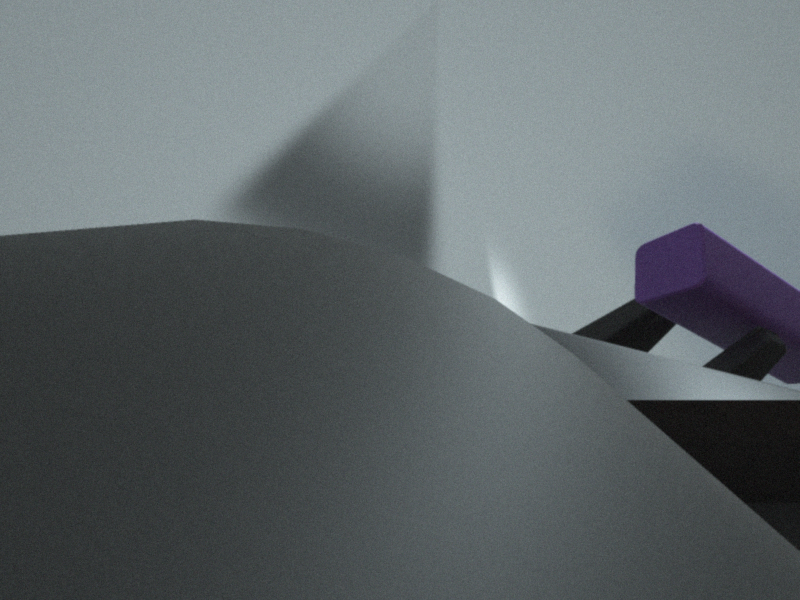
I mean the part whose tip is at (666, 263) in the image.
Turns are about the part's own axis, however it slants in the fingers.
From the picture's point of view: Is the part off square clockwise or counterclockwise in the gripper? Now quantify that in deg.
clockwise, 27 degrees

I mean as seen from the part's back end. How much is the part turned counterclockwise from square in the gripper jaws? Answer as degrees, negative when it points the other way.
27

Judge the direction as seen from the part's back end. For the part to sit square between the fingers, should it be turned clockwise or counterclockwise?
clockwise

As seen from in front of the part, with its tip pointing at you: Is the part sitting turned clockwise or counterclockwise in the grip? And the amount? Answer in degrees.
clockwise, 27 degrees
